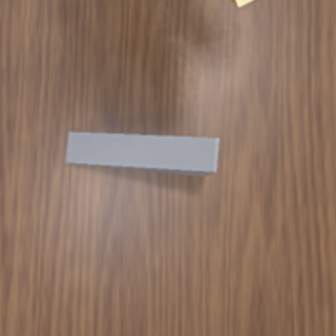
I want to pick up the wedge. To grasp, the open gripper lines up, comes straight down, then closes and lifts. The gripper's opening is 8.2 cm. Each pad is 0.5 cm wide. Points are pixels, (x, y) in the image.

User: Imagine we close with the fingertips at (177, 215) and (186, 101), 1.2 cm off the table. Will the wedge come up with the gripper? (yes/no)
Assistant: yes
